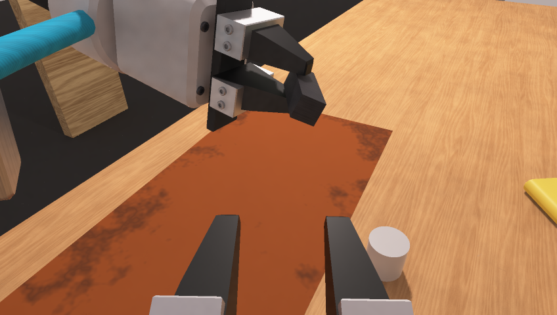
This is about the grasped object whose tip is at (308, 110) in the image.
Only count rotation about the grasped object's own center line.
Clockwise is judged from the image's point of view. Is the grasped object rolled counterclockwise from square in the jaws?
No
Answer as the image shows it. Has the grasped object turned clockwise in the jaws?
Yes
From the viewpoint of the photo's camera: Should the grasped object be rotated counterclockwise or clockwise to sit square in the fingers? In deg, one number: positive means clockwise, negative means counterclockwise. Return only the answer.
-15
